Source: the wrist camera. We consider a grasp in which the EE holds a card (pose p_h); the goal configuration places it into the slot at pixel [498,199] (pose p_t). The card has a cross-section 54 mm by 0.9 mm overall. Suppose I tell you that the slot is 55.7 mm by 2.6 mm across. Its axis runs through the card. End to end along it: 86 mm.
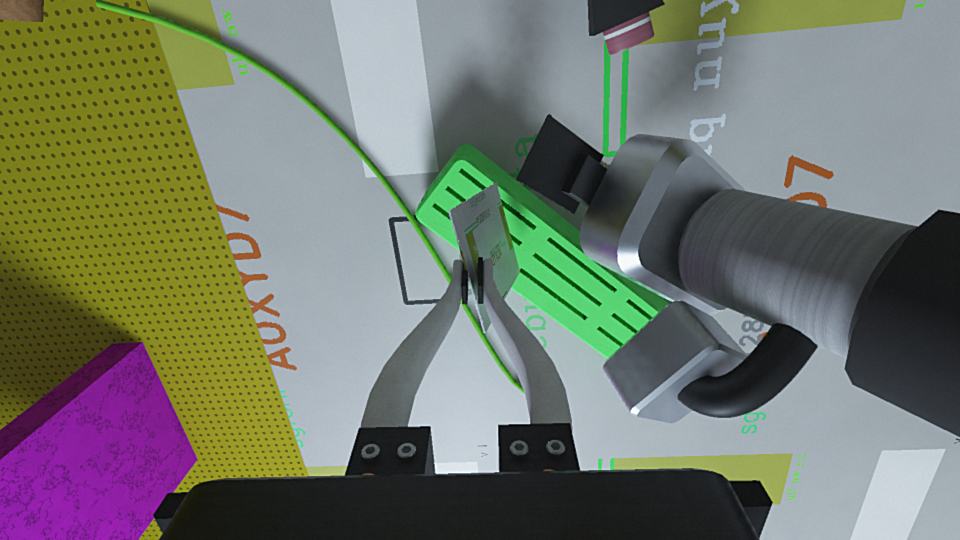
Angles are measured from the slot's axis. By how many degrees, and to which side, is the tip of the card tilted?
11° to the right

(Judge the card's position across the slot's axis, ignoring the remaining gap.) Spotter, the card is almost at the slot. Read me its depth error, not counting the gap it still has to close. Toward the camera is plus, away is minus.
-14.2 mm

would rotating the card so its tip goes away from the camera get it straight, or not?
no

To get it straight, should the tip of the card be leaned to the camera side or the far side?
Lean it 7° to the camera side.

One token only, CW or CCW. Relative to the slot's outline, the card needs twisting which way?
CCW

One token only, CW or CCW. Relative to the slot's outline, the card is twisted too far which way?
CW

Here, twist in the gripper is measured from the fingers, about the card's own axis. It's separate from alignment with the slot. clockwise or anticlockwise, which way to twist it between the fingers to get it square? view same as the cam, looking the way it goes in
clockwise

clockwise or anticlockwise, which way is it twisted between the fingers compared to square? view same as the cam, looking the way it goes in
anticlockwise

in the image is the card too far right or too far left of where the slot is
too far right

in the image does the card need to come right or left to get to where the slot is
left

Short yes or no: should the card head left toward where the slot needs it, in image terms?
Yes
